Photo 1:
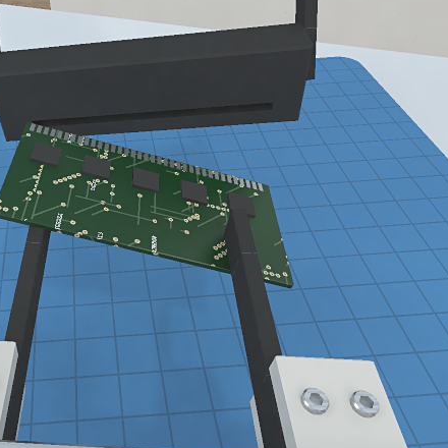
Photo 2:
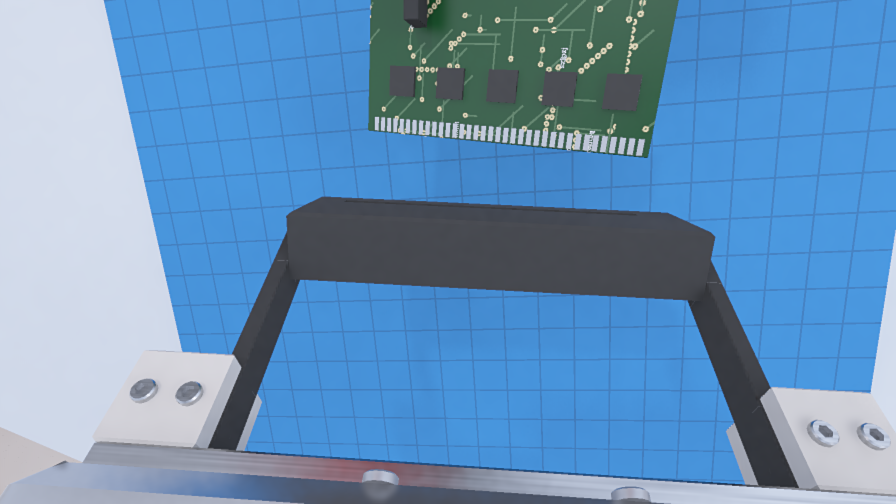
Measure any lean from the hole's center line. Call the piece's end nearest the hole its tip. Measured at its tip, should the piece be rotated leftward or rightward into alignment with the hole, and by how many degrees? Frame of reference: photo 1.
Leftward, 2°
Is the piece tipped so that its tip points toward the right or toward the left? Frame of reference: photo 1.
Its tip points toward the right.
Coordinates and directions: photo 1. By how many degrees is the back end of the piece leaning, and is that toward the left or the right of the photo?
2°, toward the left.
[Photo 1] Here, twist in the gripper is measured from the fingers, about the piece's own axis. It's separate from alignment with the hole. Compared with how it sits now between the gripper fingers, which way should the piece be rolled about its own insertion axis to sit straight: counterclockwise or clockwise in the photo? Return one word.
counterclockwise
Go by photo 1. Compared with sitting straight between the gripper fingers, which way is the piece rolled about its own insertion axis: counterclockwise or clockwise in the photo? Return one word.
clockwise
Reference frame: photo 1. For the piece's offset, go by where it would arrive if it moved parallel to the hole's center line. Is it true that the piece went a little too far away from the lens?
Yes
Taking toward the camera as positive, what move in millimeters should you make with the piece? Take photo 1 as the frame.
3.8 mm
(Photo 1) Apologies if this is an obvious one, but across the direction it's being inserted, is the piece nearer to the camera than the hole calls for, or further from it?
further
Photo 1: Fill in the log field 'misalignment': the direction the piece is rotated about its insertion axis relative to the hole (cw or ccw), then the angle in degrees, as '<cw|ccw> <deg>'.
cw 21
